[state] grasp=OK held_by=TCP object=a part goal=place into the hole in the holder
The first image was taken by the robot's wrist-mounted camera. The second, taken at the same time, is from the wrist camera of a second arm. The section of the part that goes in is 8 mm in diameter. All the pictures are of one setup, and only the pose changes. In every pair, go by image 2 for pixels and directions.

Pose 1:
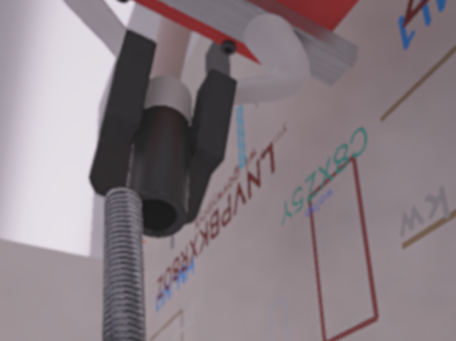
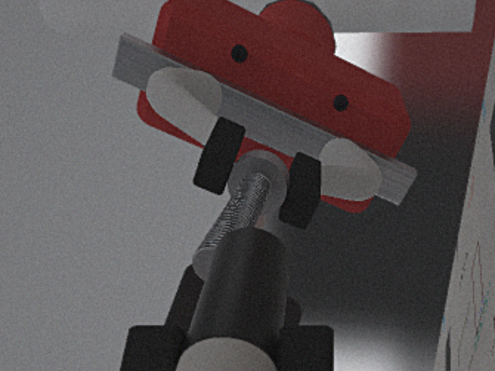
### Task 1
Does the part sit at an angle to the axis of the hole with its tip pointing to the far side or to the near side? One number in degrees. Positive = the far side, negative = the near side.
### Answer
-2
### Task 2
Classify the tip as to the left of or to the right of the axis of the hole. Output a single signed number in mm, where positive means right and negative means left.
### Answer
-6.9
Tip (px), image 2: (211,266)
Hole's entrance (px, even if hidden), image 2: (252,260)
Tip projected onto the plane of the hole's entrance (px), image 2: (211,267)

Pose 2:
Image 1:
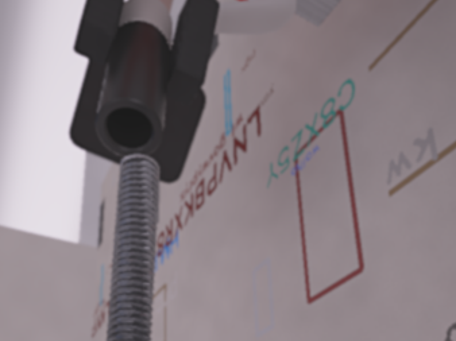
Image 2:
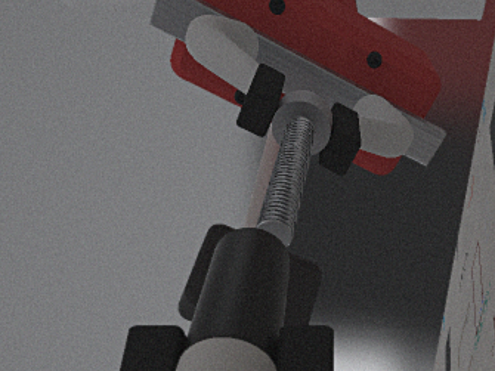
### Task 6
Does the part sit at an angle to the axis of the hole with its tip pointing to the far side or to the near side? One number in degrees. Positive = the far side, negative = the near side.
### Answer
11
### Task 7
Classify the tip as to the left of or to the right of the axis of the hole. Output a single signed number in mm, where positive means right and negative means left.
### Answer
3.1
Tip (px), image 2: (273,235)
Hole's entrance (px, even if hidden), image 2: (252,260)
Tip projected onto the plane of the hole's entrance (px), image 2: (268,266)
